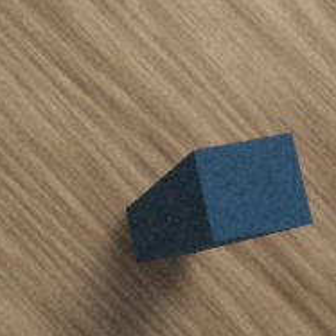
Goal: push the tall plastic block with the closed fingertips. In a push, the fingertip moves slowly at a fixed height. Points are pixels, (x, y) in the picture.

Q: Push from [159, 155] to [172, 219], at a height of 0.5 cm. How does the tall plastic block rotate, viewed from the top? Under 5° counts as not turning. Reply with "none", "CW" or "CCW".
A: CW
